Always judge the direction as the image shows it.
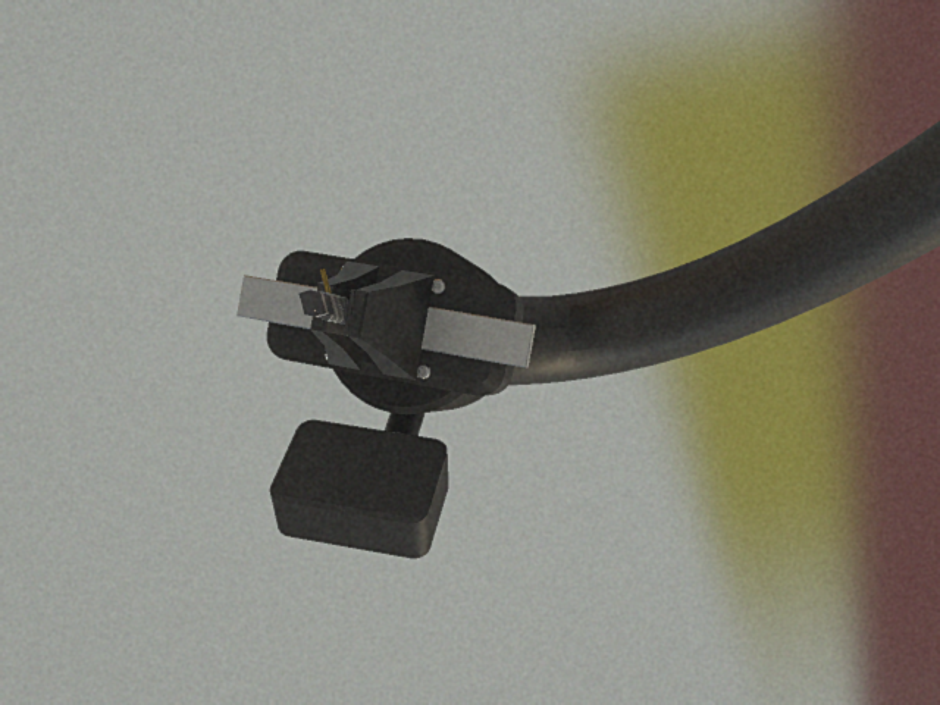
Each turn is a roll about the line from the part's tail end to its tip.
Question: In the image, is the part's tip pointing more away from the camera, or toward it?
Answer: Toward
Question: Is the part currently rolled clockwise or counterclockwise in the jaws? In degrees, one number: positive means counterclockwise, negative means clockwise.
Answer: 26
